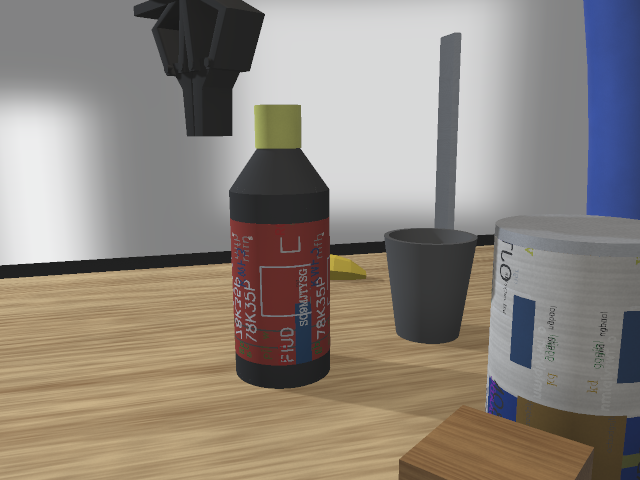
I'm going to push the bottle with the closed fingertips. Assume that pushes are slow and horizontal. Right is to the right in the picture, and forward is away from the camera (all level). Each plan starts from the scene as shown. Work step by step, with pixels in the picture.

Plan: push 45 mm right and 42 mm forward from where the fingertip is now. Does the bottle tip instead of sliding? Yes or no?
Center of mass: (281, 265)
Path: (209, 136) to (295, 135)
The push is 149 mm up, and the edge of the base is 30 mm past the center of mass.
Tipping takes table friction over about 0.2, and most tables have more.
Answer: Yes

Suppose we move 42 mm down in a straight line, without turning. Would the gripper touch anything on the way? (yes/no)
Path of the gripper's tip: (209, 136) to (213, 212)
Height above the table: 149 mm to 107 mm
Nothing is in the way.
Answer: no

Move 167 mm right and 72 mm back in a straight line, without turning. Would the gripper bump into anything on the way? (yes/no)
Path of the gripper's tip: (209, 136) to (576, 134)
Height above the table: 149 mm to 149 mm
Nothing is in the way.
Answer: no
